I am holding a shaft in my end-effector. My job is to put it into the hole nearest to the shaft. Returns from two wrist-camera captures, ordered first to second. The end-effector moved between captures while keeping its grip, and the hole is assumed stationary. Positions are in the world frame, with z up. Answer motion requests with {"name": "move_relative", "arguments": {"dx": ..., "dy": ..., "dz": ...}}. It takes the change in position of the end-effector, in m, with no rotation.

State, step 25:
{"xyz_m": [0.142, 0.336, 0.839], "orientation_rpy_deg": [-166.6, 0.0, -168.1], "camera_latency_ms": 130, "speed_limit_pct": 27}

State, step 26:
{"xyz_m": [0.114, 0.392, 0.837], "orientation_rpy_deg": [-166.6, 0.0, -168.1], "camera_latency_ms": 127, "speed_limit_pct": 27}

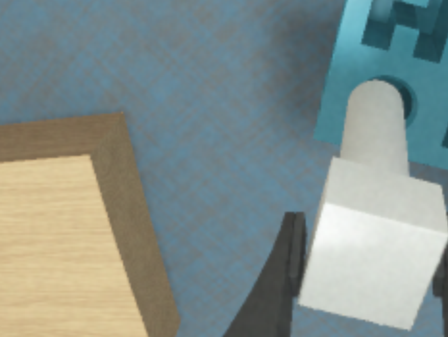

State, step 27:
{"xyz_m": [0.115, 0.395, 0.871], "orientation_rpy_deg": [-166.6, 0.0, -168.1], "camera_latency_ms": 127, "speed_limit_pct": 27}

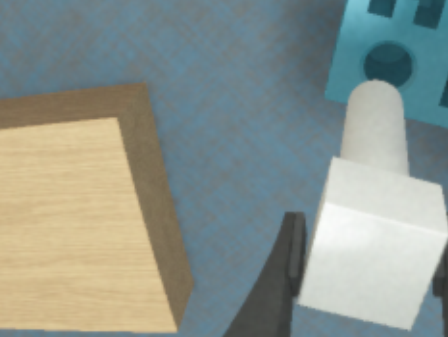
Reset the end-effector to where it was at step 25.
{"name": "move_relative", "arguments": {"dx": 0.027, "dy": -0.059, "dz": -0.032}}
